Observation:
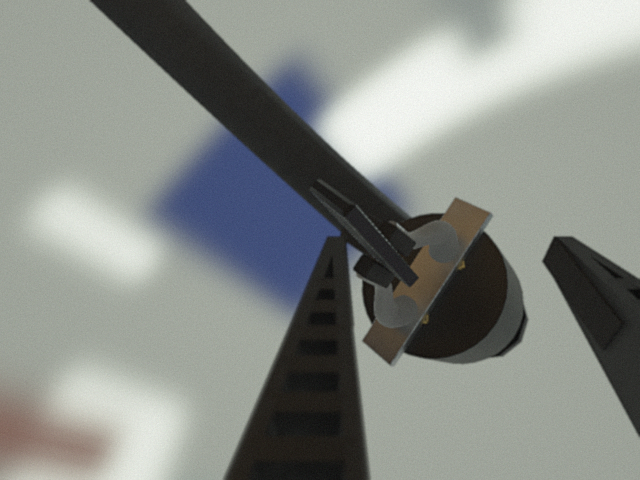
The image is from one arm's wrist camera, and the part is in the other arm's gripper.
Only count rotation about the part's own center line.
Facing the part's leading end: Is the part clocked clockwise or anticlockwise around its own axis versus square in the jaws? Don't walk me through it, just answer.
clockwise
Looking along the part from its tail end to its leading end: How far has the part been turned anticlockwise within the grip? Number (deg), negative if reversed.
5
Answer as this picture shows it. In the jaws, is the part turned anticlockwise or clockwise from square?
clockwise
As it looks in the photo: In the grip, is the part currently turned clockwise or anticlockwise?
clockwise
